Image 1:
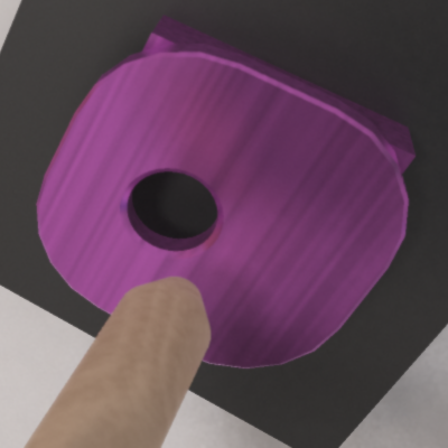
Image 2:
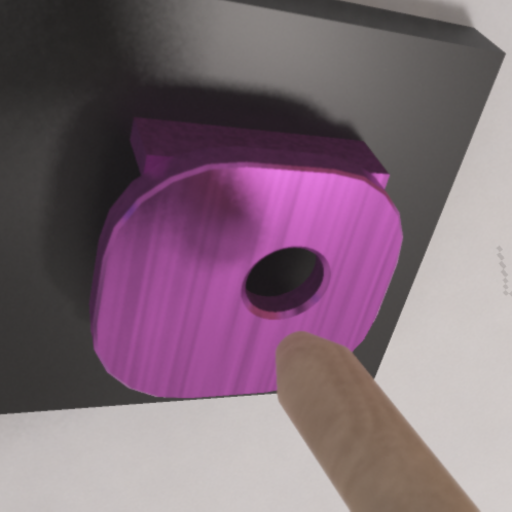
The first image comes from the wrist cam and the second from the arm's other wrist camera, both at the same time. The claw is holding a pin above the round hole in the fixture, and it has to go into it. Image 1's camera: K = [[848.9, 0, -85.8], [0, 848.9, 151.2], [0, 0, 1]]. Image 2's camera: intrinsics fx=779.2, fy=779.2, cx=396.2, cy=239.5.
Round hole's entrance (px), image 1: (170, 214)
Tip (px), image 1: (178, 296)
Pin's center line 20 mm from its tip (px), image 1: (110, 418)
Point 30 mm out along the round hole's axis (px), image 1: (118, 366)
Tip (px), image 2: (294, 348)
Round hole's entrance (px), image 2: (286, 284)
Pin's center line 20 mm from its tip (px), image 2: (390, 479)
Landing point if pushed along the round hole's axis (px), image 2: (261, 275)
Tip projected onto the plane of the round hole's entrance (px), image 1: (194, 238)

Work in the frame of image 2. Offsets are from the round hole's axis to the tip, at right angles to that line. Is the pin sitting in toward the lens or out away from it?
in

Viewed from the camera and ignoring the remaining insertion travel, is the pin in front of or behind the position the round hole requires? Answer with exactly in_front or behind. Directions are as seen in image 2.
in_front

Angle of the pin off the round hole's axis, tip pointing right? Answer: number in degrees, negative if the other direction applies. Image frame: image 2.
-8.5

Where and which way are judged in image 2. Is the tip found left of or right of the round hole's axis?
Left

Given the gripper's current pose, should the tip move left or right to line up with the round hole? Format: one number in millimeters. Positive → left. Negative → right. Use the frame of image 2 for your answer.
-2

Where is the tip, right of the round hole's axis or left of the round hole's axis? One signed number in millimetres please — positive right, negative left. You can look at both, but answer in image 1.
3
